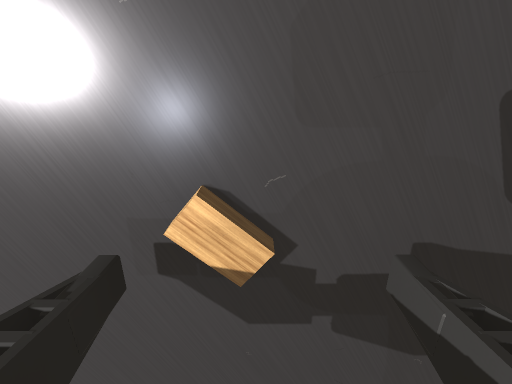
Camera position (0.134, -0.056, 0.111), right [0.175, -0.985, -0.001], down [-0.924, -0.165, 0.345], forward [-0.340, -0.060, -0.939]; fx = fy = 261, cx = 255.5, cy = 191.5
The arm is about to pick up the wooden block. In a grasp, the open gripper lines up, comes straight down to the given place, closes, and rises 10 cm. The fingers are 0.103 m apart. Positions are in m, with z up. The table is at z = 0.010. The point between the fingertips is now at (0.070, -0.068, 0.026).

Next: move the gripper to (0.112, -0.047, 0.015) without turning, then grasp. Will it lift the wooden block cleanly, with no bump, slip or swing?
No.

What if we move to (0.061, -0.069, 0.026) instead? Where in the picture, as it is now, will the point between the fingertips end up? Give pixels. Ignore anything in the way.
(255, 292)

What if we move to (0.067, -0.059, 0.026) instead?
(232, 275)
